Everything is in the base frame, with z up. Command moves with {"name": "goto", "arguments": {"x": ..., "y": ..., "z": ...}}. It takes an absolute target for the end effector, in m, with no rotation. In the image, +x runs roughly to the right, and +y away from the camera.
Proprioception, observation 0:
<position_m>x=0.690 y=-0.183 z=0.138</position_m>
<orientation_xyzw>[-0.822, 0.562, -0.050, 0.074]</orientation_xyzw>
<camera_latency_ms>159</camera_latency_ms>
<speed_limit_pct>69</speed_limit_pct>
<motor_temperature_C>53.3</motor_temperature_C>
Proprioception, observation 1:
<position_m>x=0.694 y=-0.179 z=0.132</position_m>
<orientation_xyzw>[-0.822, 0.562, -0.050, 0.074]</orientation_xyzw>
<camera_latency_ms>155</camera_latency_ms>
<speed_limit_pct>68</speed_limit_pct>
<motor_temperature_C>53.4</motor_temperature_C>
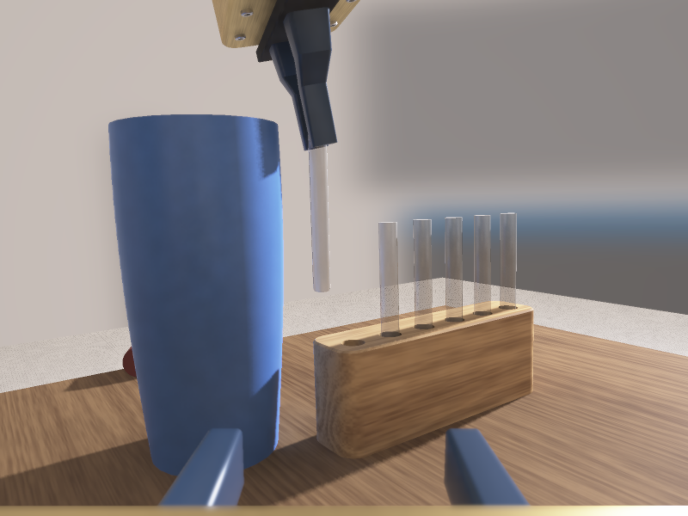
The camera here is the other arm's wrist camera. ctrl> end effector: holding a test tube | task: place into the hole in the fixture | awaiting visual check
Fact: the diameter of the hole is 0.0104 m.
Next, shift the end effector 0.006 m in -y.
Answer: {"name": "goto", "arguments": {"x": 0.694, "y": -0.185, "z": 0.132}}

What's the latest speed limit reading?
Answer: 68%
